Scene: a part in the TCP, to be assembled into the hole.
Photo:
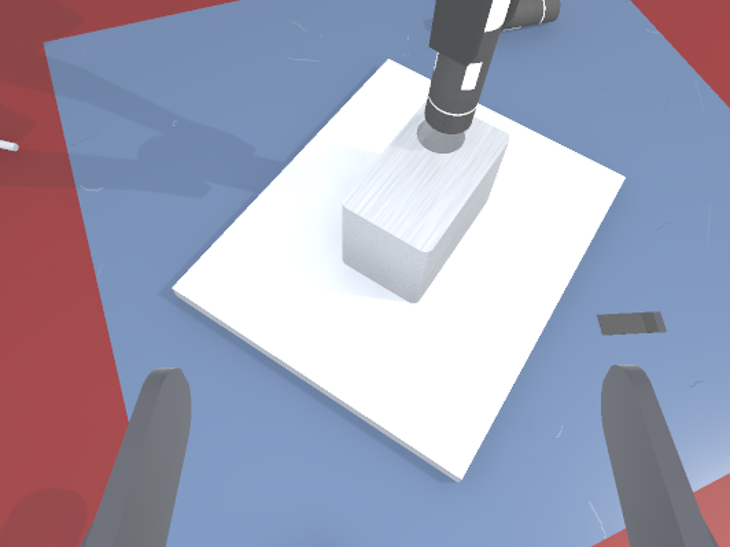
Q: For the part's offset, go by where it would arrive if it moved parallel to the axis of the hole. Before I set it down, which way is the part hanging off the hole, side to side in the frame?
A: Right

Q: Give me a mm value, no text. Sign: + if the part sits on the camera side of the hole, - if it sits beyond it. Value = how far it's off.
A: 1.5

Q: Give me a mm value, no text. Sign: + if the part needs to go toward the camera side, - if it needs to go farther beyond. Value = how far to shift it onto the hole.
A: -1.5
